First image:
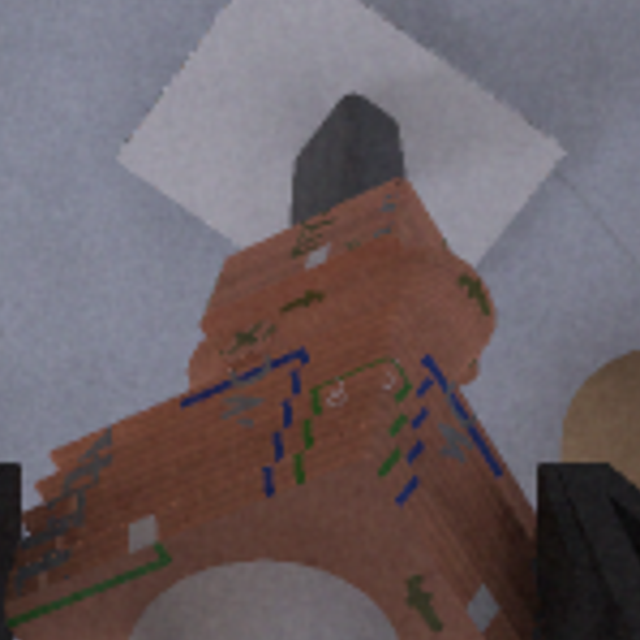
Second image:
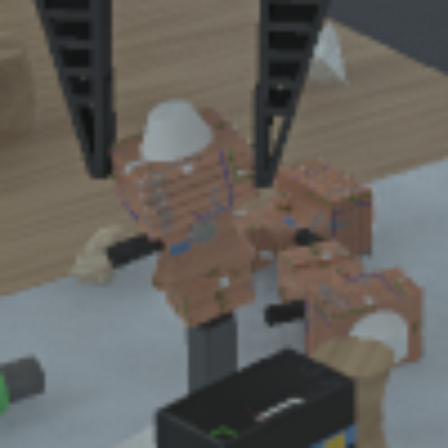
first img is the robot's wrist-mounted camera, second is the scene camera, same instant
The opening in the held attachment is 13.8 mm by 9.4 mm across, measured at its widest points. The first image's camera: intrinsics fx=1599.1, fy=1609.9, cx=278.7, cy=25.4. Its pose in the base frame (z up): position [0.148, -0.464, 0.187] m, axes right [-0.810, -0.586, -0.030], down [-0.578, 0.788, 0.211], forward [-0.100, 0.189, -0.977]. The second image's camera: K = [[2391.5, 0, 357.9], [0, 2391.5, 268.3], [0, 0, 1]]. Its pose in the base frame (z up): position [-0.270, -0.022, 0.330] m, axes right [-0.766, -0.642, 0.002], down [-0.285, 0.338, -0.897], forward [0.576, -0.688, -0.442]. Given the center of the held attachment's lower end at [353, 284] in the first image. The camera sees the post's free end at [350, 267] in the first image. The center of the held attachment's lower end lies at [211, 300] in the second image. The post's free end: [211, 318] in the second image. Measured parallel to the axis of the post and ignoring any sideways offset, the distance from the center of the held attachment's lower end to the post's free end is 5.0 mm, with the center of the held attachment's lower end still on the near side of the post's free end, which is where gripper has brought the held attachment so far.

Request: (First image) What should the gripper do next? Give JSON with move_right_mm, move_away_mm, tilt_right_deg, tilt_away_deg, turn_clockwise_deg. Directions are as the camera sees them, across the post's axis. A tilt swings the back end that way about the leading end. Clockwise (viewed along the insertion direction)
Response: {"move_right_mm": -0.2, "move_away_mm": 0.2, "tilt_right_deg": 8, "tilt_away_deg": -8, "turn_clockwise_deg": -24}
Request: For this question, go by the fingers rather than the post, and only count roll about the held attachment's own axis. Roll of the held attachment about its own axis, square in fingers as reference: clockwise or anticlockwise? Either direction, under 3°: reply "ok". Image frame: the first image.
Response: Anticlockwise
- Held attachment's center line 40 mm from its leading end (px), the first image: [283, 576]
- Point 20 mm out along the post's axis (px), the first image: [354, 354]
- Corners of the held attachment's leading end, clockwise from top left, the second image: [165, 300], [233, 273], [258, 300], [188, 328]
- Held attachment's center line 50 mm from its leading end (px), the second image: [175, 137]
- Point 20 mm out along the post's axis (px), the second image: [209, 249]
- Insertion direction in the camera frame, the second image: [0.00, 0.90, 0.44]
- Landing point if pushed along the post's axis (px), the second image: [211, 317]
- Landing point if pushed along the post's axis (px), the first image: [352, 265]
